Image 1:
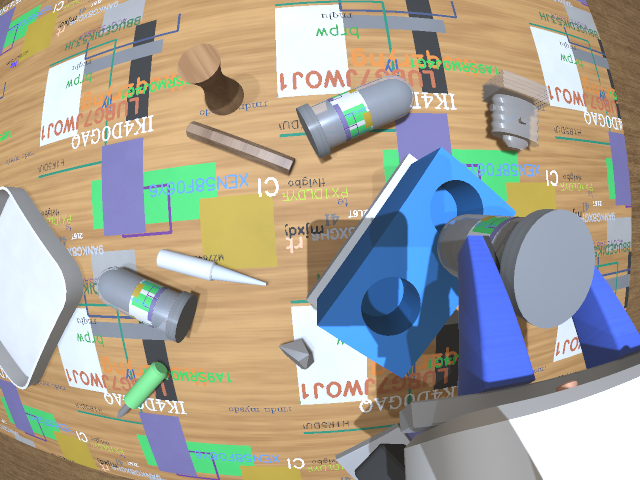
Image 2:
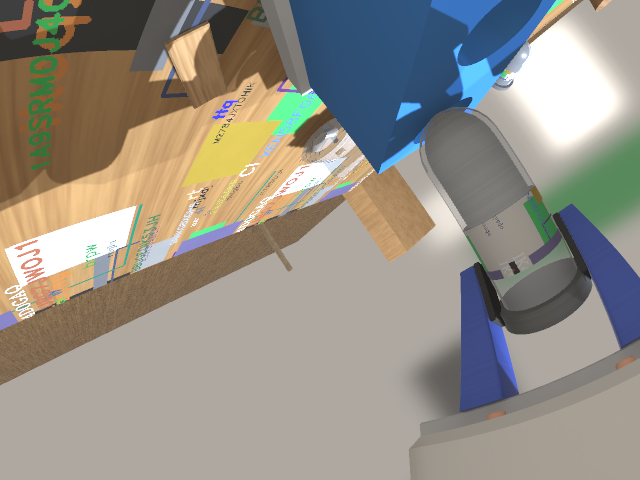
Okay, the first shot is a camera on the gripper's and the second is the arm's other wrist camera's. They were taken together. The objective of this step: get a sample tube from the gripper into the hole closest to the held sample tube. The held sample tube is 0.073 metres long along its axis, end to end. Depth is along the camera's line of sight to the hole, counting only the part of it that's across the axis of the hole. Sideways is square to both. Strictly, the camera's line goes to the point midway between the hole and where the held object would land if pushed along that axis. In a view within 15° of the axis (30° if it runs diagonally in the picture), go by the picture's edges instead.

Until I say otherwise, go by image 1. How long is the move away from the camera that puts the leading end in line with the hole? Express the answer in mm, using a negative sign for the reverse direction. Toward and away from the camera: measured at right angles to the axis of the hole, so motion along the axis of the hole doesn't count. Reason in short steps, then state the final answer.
Image 1: leading end at [454, 243], hole at [457, 210]
Image 2: leading end at [437, 116], hole at [443, 121]
Let g be the gap along the axis, d the offset away from image 1's camera, and s the offset downward in image 1
s ≈ 16.1 mm
In image 1 it looks -2.1 mm out along the axis: 0.42 g + 0.9 d - 0.11 s = -2.1
In image 2 it looks -2.6 mm out along the axis: 0.98 g + 0.01 d - 0.18 s = -2.6
Solving: g = 0.3 mm, d = -0.5 mm
=> 0.5
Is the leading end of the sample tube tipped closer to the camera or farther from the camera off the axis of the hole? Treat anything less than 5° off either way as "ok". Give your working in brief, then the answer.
Leading end at [454, 243]
50 mm back along its center line: [514, 258]
If it were straight, that would be at [511, 254]
The difference has a component of 3.5 px farther from the camera
At about 2.25 px/mm, that's 3.5 / 2.25 = 1.6 mm
Its tail end leans asin(1.6 / 50) = 2° that way, so its leading end points closer to the camera
=> ok
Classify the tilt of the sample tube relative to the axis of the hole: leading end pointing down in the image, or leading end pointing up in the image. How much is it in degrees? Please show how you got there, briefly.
Leading end at [454, 243]
50 mm back along its center line: [514, 258]
If it were straight, that would be at [511, 254]
The difference has a component of 4.2 px down in the image
At about 2.9 px/mm, that's 4.2 / 2.9 = 1.4 mm
Its tail end leans asin(1.4 / 50) = 2° that way, so its leading end points up in the image
=> 2° up
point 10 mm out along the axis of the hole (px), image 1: [466, 209]
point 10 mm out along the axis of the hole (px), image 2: [459, 141]
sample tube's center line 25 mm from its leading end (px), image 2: [480, 178]
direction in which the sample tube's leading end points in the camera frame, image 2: [-0.52, -0.85, 0.12]
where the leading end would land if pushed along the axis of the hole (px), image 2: [436, 115]
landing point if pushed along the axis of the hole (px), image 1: [454, 243]
